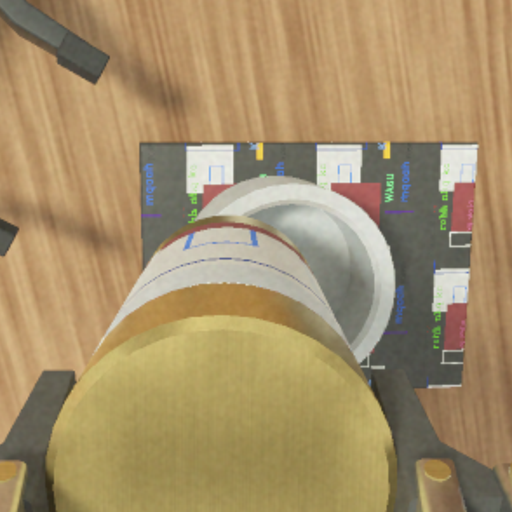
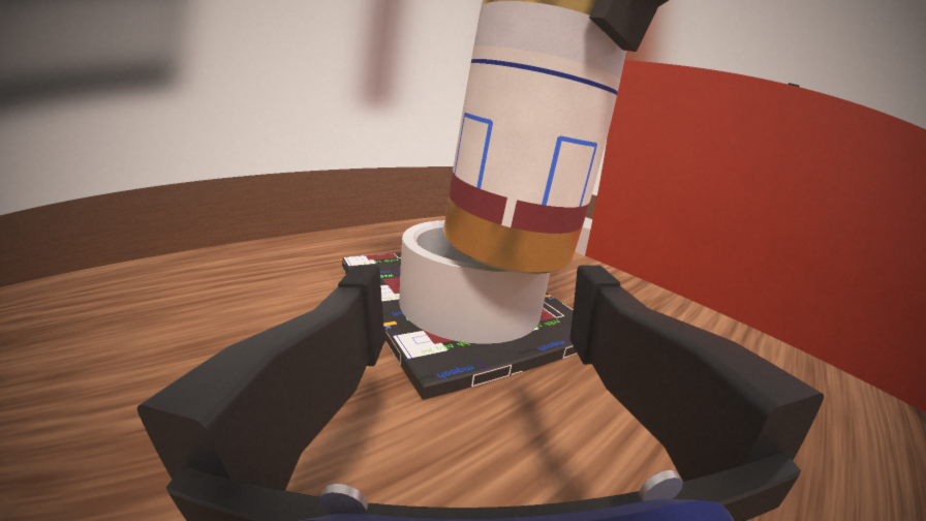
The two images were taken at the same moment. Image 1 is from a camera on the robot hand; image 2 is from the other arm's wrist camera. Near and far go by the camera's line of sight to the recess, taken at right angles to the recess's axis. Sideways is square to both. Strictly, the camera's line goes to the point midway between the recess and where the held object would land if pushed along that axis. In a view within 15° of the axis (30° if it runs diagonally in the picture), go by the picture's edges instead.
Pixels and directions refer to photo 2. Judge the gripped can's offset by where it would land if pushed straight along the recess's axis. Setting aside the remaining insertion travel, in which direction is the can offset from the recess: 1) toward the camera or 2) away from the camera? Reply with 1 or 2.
1

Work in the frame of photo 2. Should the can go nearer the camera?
No

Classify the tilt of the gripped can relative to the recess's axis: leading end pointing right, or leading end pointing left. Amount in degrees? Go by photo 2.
Left, 3.9°

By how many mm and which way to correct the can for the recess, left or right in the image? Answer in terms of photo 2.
15 mm left

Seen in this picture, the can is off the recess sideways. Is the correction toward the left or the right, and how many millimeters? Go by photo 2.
Toward the left, 15 mm
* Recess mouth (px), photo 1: (291,291)
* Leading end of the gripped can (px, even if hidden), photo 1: (228,300)
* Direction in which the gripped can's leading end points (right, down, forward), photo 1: [-0.01, -0.19, 0.98]
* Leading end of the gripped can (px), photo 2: (508,242)
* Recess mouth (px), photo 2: (478,240)
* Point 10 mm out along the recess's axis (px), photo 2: (480,223)
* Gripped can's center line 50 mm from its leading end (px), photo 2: (530,143)
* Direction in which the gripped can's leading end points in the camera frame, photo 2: [-0.16, 0.88, 0.44]
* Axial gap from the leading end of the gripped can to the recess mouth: 7 mm
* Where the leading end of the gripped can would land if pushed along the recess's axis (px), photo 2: (506,257)
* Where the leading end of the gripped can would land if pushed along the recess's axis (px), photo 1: (226,295)
